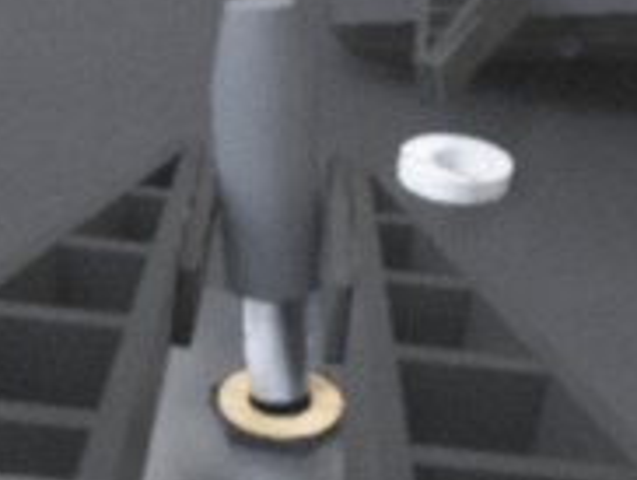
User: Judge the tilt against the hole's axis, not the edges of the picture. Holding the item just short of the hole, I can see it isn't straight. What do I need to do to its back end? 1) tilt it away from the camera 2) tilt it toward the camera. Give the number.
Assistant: 2
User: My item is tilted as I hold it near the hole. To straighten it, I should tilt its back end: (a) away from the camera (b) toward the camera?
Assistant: b
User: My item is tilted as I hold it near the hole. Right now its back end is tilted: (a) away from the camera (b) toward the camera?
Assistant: a
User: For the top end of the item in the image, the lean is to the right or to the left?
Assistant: left
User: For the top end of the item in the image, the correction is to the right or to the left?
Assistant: right
